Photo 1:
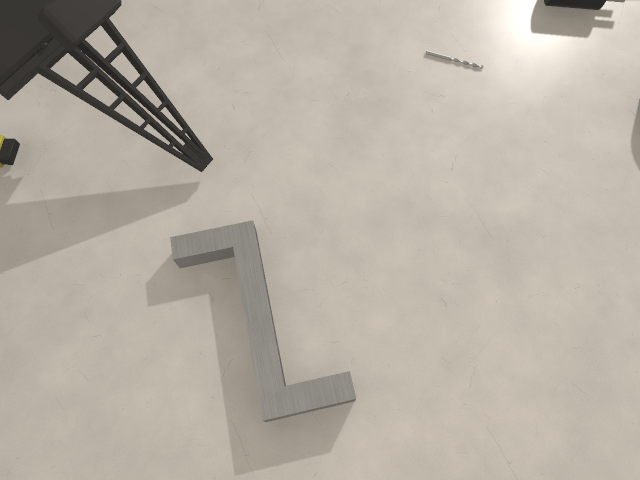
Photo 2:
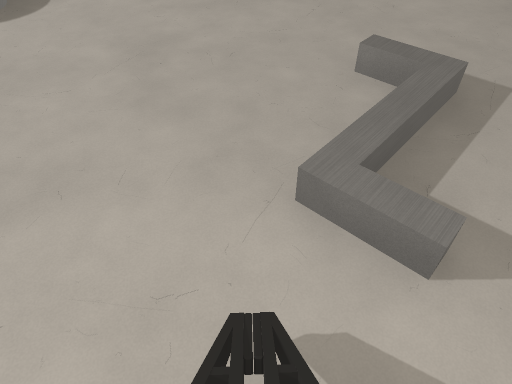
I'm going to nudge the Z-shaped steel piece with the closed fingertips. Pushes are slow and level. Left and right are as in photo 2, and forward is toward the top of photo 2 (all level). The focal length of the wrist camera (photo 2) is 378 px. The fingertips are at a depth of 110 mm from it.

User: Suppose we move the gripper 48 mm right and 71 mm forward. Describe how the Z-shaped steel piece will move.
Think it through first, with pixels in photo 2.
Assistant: The push goes from (252, 319) to (366, 161).
In photo 2, it goes mostly up.
The center of mass is at (393, 122). Projected to the push's height, it's at (394, 118).
The push's line passes through the center of mass.
Pushing up, through the center of mass, slides it with almost no turn.
Answer: It slides along with almost no turn.

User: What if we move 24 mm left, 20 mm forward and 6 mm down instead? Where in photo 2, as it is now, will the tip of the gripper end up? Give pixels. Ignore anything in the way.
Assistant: (182, 272)

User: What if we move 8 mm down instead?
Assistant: (252, 331)
